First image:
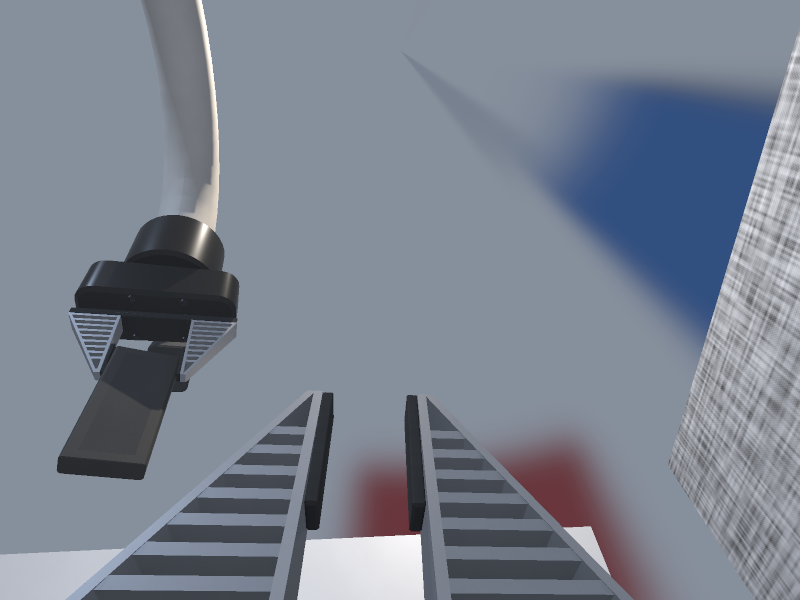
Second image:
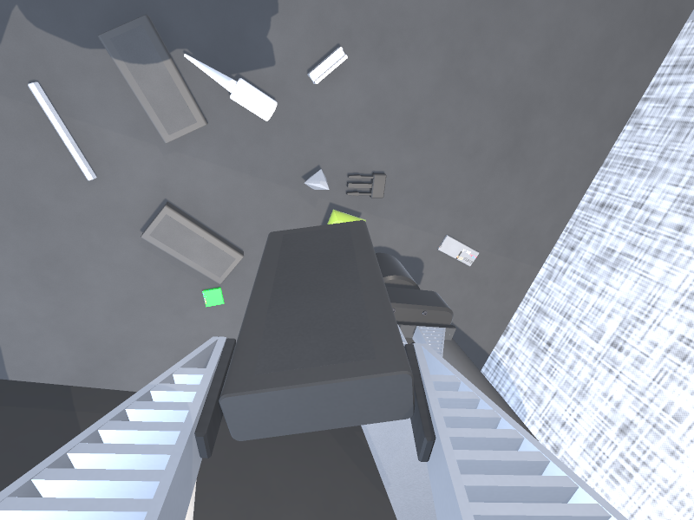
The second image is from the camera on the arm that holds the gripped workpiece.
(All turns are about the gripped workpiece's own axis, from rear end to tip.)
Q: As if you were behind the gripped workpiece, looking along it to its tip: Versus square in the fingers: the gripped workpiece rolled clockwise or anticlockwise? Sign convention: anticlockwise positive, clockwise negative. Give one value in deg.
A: 10

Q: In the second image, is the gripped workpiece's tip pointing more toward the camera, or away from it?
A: Away
